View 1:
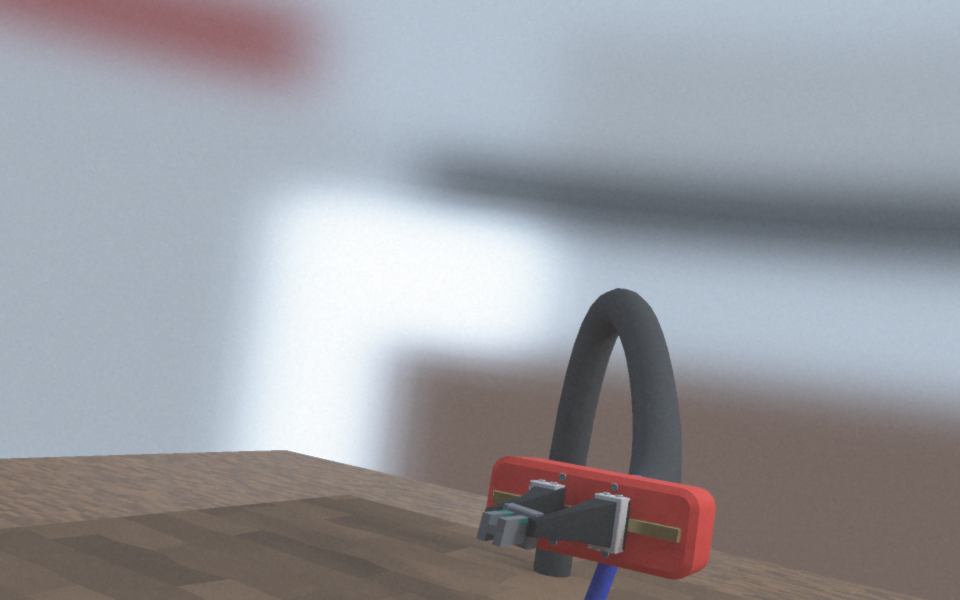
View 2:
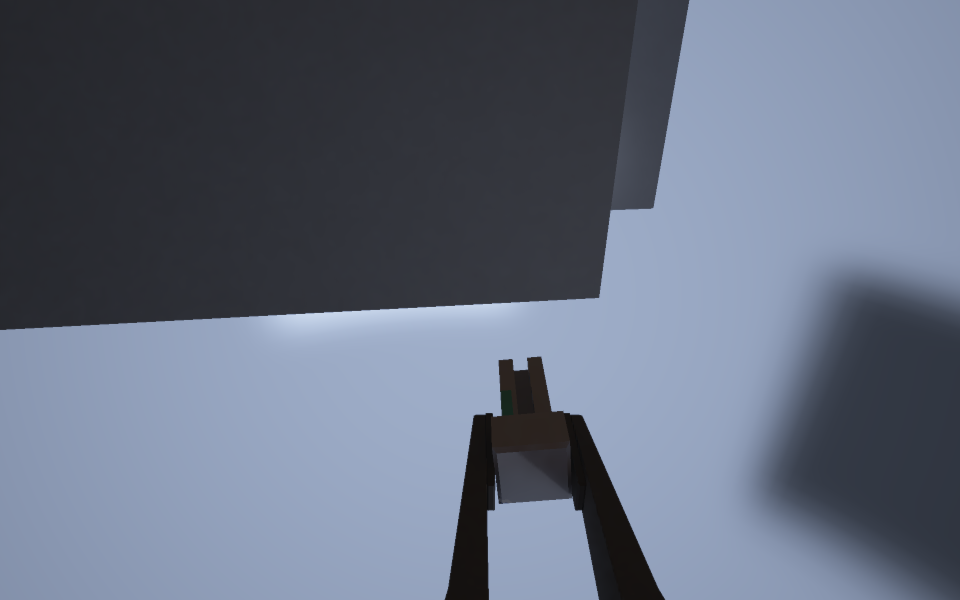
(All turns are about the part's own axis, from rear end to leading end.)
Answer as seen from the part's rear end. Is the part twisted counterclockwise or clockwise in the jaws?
Counterclockwise
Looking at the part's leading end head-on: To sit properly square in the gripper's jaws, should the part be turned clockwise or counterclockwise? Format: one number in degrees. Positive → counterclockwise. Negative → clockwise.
+6
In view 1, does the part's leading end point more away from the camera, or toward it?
Toward
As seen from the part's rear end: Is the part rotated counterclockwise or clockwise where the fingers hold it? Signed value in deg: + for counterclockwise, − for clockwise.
+6
